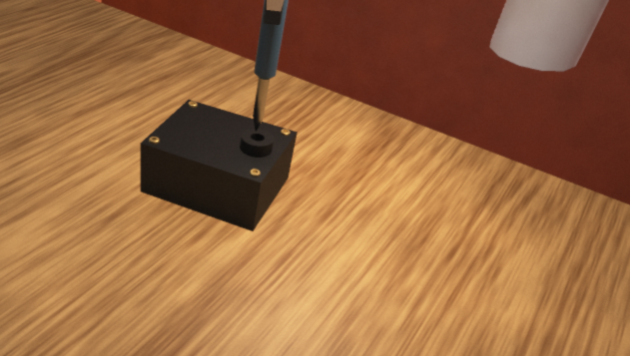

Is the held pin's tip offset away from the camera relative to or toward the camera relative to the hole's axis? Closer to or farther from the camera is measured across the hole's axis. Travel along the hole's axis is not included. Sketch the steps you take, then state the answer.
Tip at [255, 130], hole at [257, 137]
Gap along the axis ≈ 1.6 mm
Pushed straight in, it lands at [255, 133]
Its miss has a component of 3.5 px away from the camera
Scale that way ≈ 0.95 px/mm
Offset = 3.5 / 0.95 = 3.7 mm
Answer: away
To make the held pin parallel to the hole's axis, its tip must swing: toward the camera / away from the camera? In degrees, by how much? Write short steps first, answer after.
If it were straight, the held pin would be seen about 60° from end-on
It's seen about 61° from end-on
Its top leans 61 - 60 = 1° away from the camera, so its tip points toward the camera
Answer: away, 1°
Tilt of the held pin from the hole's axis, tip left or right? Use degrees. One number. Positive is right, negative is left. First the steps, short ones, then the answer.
Tip at [255, 130]
50 mm back along its center line: [269, 41]
If it were straight, that would be at [268, 41]
The difference has a component of 0.8 px right
At about 2.04 px/mm, that's 0.8 / 2.04 = 0.4 mm
Its top leans asin(0.4 / 50) = 0° that way
Answer: 0
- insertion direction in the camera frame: [-0.08, 0.75, 0.66]
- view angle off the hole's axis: 59°
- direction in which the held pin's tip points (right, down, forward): [-0.09, 0.77, 0.64]
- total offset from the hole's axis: 4.0 mm
